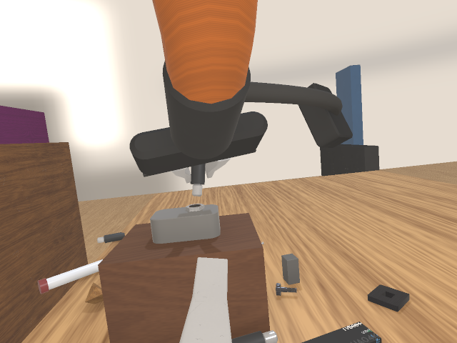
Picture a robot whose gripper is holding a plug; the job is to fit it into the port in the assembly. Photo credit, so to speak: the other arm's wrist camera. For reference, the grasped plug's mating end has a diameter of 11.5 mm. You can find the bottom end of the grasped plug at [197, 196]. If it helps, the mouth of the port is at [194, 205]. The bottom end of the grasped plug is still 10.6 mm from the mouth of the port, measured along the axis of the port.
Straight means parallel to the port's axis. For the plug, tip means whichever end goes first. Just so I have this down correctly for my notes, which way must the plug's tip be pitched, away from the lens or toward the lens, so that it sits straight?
Away
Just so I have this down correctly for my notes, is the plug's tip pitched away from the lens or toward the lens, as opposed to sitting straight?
Toward
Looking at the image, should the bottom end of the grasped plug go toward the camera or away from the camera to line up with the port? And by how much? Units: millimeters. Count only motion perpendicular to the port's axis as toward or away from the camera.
Hard to tell from this view: probably between 15.0 mm toward and 7.0 mm away. I'd look again from closer, or from another side.
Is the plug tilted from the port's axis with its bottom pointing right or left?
left
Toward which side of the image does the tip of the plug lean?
Left
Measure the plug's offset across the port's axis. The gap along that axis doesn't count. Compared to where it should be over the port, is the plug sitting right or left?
right
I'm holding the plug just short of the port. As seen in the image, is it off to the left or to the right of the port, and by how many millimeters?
To the right, 3.6 mm
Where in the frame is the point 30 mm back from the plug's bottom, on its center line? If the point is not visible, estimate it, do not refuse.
[198, 170]
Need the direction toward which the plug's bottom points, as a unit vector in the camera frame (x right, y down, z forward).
[-0.03, 0.99, -0.10]
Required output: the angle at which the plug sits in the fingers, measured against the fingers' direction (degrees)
77°
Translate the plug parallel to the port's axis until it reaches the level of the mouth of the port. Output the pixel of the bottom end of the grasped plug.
[197, 205]
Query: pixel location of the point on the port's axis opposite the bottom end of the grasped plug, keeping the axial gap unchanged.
[193, 196]
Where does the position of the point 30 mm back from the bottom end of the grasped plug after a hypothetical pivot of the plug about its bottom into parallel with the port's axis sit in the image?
[194, 170]
